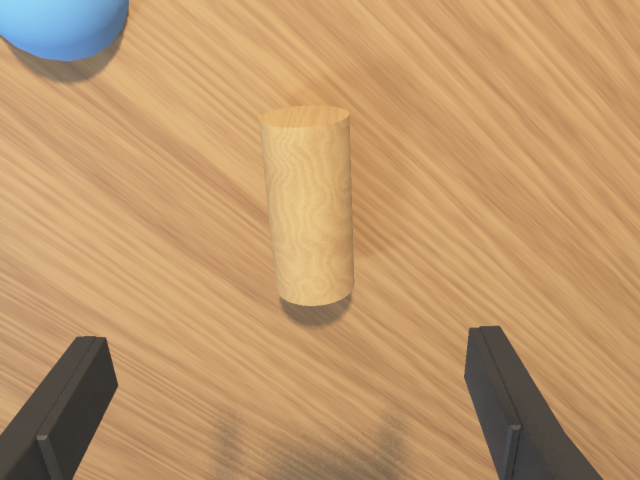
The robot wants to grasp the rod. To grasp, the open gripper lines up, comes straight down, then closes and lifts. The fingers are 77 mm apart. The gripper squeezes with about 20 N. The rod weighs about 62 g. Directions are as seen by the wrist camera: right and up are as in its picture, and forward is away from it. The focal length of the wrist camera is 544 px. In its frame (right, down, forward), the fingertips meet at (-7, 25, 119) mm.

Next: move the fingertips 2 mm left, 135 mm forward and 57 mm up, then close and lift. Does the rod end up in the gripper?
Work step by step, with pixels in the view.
Open fingertips: (219, 174) and (384, 169)
Their height above the table: 14 mm
Way in: clear.
The fingers overlap it by 25 mm from their tips.
Width at the pads: 39 mm
Once gripped, the pads press on it head-on.
Weight: about 62 g
Center of mass: (310, 206), 15 mm horizontally from the middle of where it's gripped
The pads can hold that.
Answer: Yes
